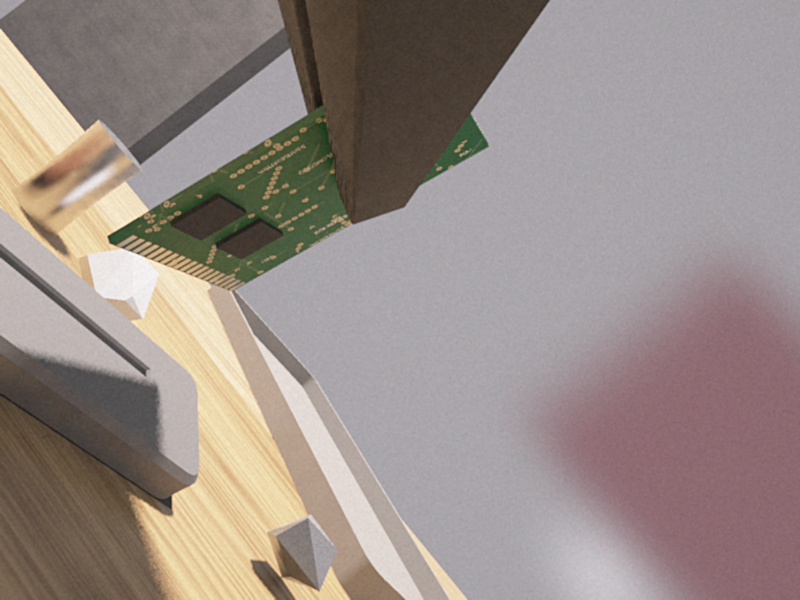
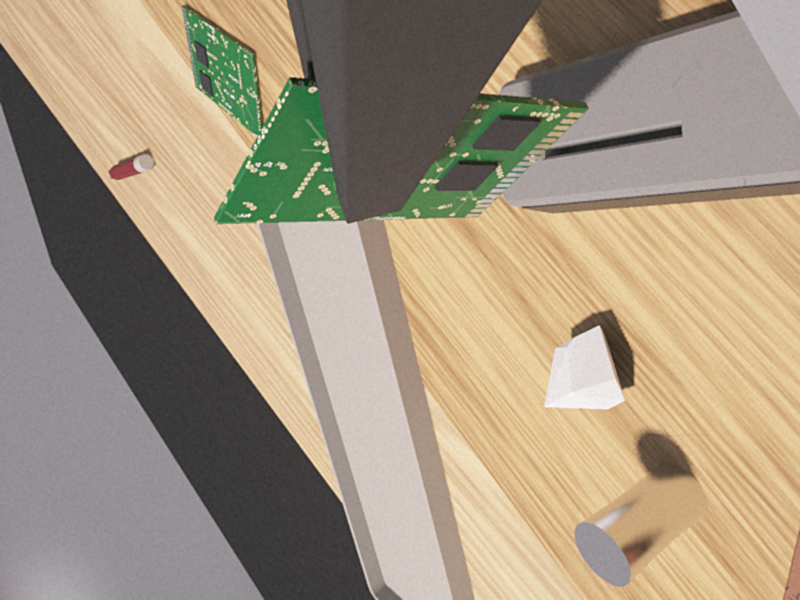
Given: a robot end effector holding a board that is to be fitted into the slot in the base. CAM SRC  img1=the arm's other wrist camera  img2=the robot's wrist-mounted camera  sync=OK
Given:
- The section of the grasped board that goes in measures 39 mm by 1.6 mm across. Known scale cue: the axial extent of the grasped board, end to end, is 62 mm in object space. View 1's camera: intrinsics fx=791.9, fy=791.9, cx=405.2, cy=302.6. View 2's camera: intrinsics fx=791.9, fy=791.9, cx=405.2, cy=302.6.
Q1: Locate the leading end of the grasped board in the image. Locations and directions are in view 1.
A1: (176, 267)
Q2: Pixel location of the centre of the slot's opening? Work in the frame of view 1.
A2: (79, 316)
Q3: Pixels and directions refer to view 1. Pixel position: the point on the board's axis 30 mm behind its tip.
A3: (308, 190)
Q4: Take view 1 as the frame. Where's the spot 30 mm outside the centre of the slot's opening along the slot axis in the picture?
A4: (214, 241)
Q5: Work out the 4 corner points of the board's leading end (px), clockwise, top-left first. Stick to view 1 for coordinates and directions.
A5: (106, 236), (228, 285), (231, 292), (108, 244)
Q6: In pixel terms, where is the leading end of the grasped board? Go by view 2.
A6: (527, 164)
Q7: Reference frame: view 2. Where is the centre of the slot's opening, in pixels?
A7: (604, 142)
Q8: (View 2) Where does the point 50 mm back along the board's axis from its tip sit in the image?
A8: (312, 160)
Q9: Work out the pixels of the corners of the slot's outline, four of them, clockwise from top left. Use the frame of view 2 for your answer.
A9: (542, 148), (679, 123), (680, 134), (543, 157)
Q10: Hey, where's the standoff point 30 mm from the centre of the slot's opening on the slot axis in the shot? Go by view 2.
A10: (495, 141)
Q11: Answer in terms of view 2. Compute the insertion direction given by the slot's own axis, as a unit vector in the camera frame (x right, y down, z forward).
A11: [0.85, -0.10, 0.52]
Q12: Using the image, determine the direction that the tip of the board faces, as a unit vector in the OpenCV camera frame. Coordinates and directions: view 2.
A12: [0.83, -0.08, 0.55]
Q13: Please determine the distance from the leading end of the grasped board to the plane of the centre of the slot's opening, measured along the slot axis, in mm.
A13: 18.9 mm
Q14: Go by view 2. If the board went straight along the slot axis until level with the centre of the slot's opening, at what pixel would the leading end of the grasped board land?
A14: (593, 163)
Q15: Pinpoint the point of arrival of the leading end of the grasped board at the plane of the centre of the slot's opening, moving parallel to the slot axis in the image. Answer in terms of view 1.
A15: (94, 312)
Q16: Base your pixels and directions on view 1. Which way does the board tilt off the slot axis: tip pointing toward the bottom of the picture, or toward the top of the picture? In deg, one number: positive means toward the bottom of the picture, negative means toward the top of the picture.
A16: 1.1
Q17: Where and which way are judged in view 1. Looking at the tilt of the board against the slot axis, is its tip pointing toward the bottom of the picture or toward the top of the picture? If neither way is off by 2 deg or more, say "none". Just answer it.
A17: none
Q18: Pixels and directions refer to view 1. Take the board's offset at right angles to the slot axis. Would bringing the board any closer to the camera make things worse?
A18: No
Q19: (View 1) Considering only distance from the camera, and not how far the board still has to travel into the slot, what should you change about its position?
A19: Move it closer to the camera
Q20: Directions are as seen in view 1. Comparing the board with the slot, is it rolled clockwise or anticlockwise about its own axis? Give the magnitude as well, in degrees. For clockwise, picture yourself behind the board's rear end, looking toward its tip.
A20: anticlockwise, 28.5 deg
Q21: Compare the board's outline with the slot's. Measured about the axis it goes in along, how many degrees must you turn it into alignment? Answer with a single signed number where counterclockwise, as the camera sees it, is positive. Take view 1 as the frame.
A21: -28.5 degrees
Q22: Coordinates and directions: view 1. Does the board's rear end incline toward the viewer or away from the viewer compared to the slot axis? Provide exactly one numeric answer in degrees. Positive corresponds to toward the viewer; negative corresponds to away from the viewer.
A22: 2.3
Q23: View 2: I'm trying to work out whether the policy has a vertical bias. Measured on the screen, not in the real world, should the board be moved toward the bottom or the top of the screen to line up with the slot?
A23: Top
